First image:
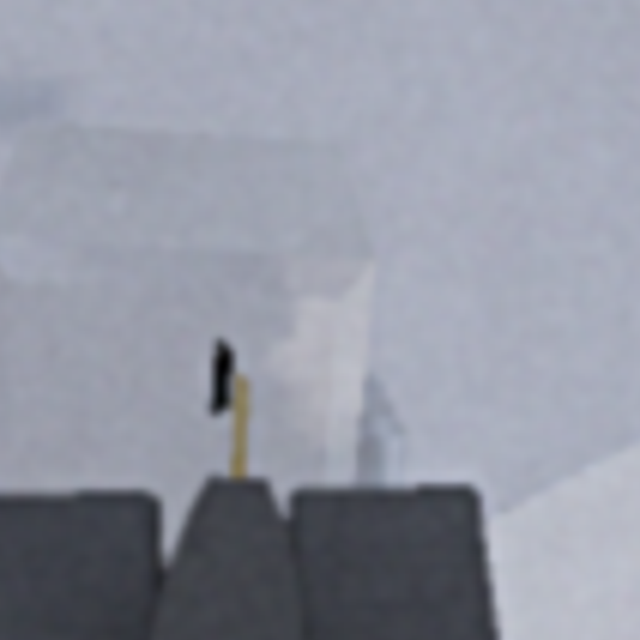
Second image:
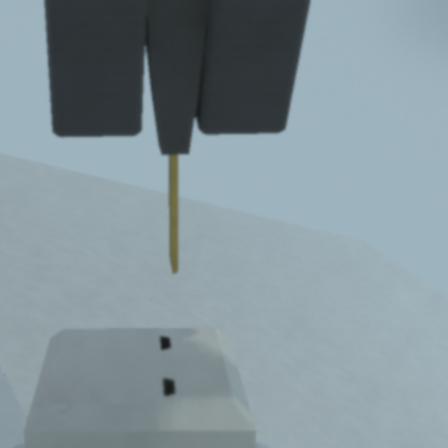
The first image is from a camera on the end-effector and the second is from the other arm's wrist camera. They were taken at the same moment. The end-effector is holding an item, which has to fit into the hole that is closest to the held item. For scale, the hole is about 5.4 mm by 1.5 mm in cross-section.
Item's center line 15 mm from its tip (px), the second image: [173, 149]
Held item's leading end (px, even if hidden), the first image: [242, 402]
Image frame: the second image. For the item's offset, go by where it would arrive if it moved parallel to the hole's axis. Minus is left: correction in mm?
-1.0 mm
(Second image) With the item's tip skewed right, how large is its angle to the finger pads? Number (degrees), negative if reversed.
2.1
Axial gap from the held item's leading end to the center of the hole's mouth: 9.7 mm
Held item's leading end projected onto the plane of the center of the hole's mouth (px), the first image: [240, 356]
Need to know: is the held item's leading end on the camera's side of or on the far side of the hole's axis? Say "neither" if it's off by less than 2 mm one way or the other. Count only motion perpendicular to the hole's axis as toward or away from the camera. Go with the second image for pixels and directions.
neither
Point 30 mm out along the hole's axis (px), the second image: [168, 100]
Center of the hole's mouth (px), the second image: [165, 342]
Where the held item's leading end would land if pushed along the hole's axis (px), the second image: [172, 338]
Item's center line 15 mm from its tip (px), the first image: [236, 515]
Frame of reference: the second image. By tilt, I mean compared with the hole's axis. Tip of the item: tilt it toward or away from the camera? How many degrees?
Toward, 6.9°
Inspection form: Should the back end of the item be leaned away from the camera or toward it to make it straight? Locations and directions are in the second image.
The back end should be leaned 6.9° away from the camera.
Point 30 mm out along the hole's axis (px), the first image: [226, 546]
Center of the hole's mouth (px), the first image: [222, 378]
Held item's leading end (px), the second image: [174, 268]
